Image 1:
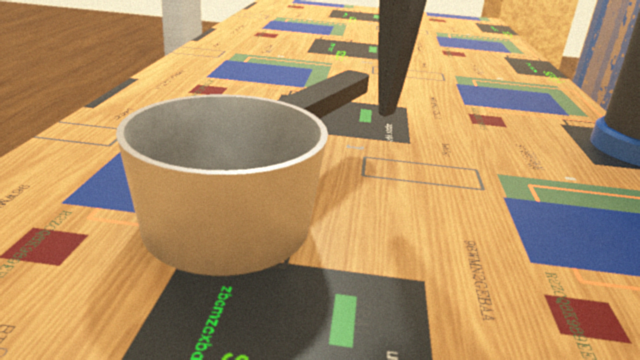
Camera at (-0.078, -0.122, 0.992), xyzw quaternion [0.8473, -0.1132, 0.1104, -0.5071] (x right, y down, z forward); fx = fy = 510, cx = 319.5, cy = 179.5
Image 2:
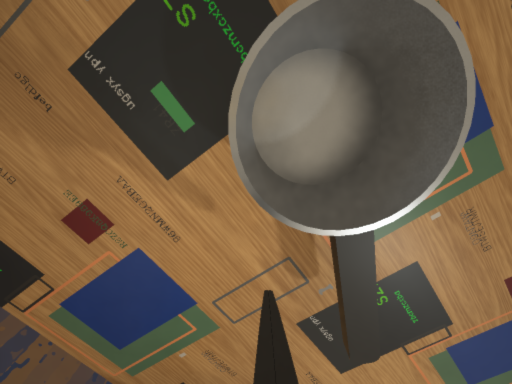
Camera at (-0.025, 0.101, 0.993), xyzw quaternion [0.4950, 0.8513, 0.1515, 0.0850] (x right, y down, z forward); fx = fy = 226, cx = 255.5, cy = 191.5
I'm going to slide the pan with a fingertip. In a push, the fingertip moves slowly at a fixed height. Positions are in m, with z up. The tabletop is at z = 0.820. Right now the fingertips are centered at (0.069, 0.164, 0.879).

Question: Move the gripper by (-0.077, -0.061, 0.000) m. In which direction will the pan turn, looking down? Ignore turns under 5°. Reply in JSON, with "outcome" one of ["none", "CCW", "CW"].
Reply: {"outcome": "CW"}

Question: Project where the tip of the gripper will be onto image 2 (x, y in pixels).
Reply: (241, 144)

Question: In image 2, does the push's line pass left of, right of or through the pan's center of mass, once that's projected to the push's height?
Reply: Left of it

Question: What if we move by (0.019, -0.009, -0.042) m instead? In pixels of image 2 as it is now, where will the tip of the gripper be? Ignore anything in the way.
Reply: (244, 267)

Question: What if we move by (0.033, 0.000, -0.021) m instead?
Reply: (245, 303)

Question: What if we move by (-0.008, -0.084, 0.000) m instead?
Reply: (149, 230)

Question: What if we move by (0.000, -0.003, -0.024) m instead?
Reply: (263, 269)
